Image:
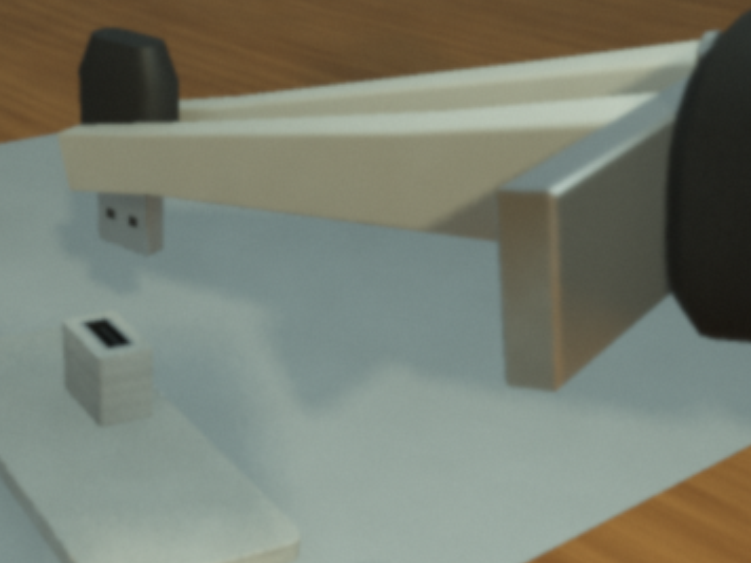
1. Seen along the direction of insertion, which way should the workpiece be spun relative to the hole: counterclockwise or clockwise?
It should be spun clockwise.
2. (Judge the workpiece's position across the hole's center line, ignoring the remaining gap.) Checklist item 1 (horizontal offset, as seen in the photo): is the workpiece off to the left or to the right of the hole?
Right
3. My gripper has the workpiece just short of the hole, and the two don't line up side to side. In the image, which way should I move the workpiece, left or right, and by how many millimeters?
Left, 5 mm
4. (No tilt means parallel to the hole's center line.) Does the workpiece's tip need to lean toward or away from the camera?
It needs to lean toward the camera.
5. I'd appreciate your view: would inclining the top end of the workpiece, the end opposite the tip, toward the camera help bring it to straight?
No
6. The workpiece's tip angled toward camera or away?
away
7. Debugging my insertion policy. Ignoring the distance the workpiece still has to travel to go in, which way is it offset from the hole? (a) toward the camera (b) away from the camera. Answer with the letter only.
a
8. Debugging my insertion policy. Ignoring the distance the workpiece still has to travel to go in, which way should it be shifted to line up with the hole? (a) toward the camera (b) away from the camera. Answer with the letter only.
b
